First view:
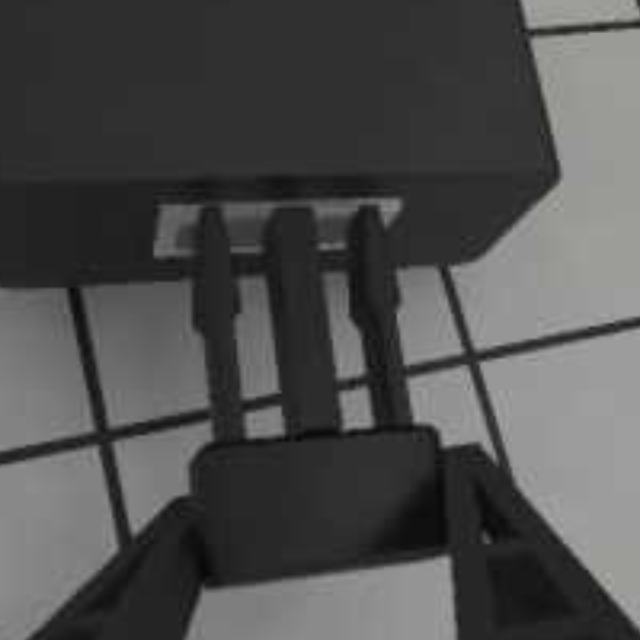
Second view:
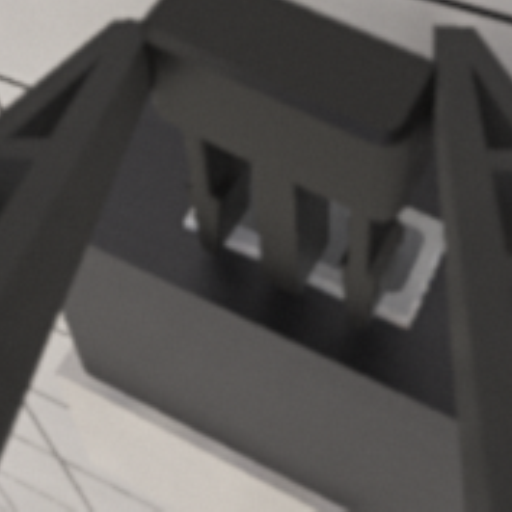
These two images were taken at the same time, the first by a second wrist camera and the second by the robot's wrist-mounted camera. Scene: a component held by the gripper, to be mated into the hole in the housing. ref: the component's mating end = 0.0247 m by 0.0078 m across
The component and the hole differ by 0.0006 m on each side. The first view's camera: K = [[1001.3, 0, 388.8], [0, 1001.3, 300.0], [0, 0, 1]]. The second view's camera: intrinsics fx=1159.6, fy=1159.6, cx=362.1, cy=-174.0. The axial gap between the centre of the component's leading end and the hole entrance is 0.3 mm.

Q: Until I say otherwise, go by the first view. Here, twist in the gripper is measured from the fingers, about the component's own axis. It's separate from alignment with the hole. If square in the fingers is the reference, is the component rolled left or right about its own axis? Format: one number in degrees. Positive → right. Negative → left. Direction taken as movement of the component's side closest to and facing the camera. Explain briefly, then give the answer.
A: Across its tip, its midline runs from (196, 219) to (370, 217)
Square in the fingers, that would run from (199, 234) to (374, 202)
So it's rolled about 26° right
Answer: 26
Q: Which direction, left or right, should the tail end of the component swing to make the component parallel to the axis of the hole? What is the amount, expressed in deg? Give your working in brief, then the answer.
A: Tip at (286, 218)
30 mm back along its center line: (317, 457)
If it were straight, that would be at (320, 457)
The difference has a component of 4.0 px left
At about 8.72 px/mm, that's 4.0 / 8.72 = 0.5 mm
Its tail end leans asin(0.5 / 30) = 1° that way, so its tip points right
Answer: right, 1 degree
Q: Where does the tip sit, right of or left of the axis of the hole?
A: right
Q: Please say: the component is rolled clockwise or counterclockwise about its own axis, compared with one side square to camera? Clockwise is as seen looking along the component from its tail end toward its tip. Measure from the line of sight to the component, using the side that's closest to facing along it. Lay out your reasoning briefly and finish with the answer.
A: Across its tip, its midline runs from (196, 219) to (370, 217)
Square to the camera, that would run from (196, 229) to (374, 207)
So it's rolled about 16° clockwise
Answer: clockwise
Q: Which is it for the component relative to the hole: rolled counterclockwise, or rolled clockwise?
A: clockwise
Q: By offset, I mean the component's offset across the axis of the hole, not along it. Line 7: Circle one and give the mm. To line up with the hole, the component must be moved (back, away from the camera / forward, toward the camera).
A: Back, away from the camera, 5.6 mm
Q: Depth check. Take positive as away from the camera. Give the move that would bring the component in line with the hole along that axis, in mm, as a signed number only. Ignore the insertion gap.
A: +5.6
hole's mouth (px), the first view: (277, 233)
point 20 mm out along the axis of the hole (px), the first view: (298, 383)
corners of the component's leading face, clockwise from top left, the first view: (201, 205), (380, 205), (361, 229), (191, 231)
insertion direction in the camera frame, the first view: [-0.16, -0.94, 0.29]
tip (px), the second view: (296, 261)
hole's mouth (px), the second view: (317, 222)
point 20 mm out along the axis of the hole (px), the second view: (314, 130)
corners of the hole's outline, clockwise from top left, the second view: (243, 153), (429, 232), (399, 298), (207, 211)
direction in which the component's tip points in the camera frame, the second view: [-0.02, 0.73, 0.68]
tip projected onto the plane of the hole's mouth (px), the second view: (296, 262)
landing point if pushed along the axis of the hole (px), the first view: (285, 215)
